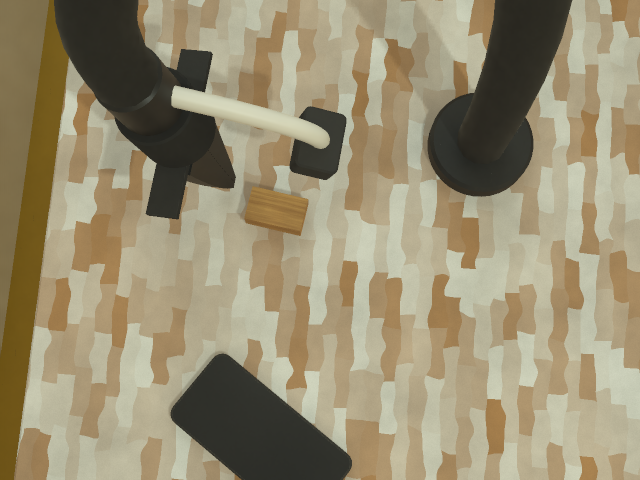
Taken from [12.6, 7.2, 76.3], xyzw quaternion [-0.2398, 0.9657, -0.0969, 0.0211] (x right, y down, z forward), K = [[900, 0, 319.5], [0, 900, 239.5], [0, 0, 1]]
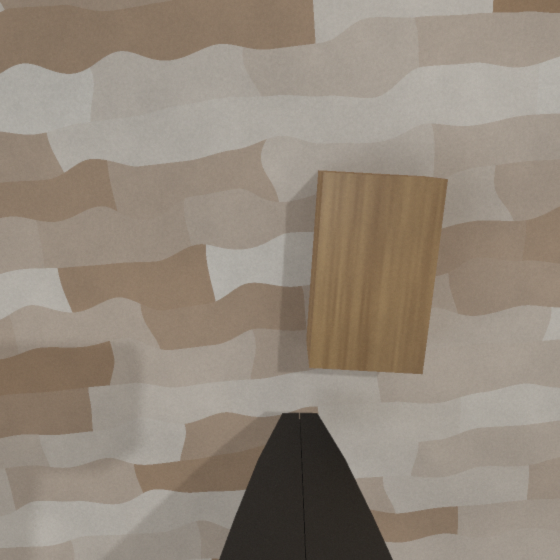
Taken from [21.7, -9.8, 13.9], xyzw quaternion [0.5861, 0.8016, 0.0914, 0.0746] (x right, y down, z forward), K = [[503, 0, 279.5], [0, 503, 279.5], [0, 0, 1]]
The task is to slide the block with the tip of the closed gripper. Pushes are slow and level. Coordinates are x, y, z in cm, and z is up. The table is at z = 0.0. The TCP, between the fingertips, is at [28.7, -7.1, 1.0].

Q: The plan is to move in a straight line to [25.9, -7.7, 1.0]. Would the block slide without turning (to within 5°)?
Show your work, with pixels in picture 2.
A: The push goes from [299, 428] to [313, 331].
In picture 2, it goes mostly up.
The center of mass is at [368, 269].
The push's line passes left of the center of mass.
Pushing up, left of the center of mass, turns it clockwise.
Answer: No

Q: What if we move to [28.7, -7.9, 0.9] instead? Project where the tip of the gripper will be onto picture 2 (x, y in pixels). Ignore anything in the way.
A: [272, 420]

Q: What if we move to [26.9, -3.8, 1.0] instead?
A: [431, 406]

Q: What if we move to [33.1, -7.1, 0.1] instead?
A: [256, 531]
